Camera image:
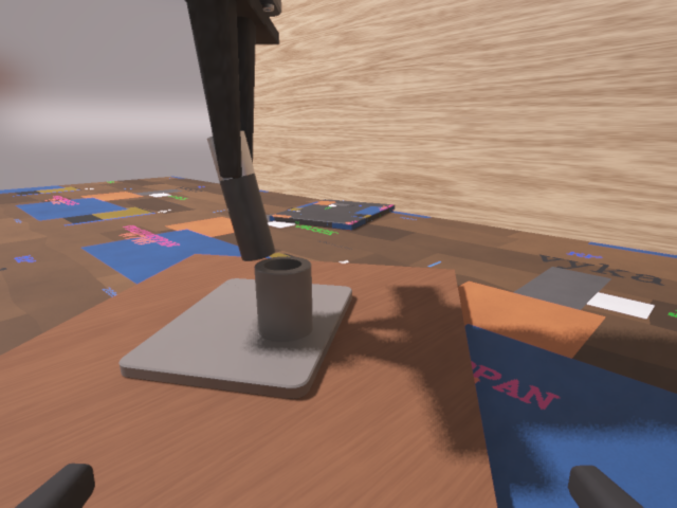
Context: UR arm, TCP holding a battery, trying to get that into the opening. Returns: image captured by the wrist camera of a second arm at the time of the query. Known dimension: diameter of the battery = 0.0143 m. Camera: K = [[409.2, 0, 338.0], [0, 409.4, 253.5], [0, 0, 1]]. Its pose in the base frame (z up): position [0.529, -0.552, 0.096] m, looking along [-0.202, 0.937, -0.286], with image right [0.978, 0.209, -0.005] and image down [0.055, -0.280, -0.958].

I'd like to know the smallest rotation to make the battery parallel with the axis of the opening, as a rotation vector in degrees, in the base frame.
[-2, 11, 0]
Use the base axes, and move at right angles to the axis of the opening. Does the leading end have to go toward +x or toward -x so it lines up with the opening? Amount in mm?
+x, 12.0 mm
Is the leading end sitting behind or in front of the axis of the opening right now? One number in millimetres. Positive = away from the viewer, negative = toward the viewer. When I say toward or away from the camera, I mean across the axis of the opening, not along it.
+8.7
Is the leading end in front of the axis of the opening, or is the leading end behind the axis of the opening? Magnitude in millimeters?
Behind, 8.7 mm
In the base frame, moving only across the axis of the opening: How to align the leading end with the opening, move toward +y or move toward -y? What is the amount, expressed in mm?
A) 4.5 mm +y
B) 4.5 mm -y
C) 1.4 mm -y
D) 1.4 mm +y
B
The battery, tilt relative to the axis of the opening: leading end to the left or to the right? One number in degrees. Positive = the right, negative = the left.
+11.4
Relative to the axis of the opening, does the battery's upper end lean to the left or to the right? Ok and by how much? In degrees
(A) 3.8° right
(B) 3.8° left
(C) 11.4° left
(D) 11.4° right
C
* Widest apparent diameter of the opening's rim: 38 px
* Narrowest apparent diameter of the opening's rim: 12 px
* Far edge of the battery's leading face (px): (259, 251)
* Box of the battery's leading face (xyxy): [242, 250, 275, 262]
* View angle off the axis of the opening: 72.2°
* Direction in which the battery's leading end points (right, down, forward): [0.21, 0.94, 0.27]
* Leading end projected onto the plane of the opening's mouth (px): (259, 259)
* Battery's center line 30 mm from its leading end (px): (239, 185)
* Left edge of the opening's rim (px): (263, 265)
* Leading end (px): (259, 256)
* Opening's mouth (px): (283, 264)
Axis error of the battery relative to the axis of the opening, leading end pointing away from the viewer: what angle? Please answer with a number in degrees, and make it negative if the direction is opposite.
-2.4
